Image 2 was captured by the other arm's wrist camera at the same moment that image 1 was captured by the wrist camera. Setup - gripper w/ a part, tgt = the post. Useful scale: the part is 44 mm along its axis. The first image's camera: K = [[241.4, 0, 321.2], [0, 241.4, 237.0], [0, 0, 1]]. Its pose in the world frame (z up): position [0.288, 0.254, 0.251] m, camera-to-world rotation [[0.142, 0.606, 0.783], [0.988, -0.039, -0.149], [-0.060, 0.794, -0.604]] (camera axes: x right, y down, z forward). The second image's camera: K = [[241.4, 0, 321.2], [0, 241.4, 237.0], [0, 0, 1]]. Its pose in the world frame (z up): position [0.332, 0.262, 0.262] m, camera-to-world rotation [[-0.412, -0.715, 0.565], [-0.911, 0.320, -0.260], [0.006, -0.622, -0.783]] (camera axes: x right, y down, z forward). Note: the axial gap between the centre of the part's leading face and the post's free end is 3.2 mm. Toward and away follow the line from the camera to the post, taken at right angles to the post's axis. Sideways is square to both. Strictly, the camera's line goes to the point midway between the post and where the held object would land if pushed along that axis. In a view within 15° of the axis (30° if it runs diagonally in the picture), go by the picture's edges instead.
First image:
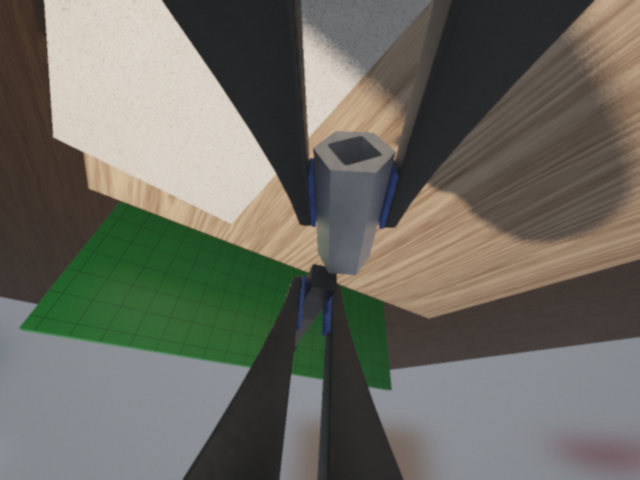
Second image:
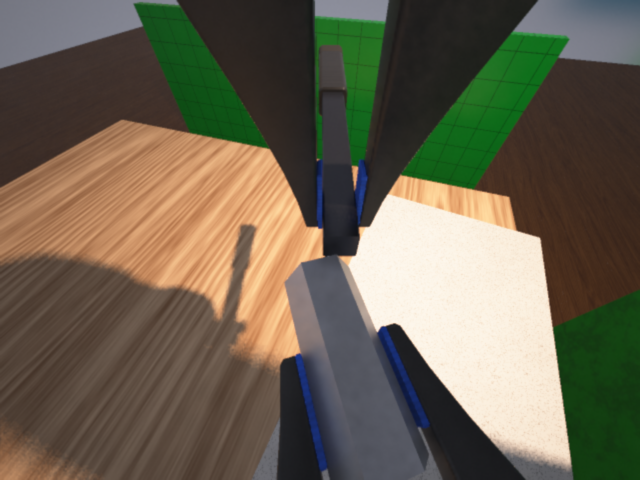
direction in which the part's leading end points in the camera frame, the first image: [0.01, 0.63, 0.78]
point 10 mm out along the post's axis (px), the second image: (342, 281)
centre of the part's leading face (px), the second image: (317, 273)
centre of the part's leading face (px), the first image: (343, 255)
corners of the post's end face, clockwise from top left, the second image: (322, 236), (360, 236), (356, 256), (322, 256)
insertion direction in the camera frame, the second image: [0.00, -0.81, 0.58]
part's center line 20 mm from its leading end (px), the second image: (340, 344)
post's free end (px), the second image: (340, 247)
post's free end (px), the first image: (324, 277)
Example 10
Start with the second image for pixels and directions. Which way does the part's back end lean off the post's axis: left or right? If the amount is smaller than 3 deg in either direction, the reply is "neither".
right
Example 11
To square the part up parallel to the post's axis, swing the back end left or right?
left
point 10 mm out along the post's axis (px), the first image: (333, 262)
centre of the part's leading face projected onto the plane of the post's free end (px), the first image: (340, 259)
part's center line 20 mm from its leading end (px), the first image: (347, 218)
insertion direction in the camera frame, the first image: [-0.28, 0.61, 0.75]
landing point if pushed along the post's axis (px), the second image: (317, 263)
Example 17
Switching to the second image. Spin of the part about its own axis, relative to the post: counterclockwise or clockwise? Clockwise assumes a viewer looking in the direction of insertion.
counterclockwise
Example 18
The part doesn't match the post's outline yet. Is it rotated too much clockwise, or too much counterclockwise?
It's rotated too much counterclockwise.
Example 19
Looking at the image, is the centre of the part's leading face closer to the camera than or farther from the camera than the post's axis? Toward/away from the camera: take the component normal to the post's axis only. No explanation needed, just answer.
farther
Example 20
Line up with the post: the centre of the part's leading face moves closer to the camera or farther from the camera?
closer
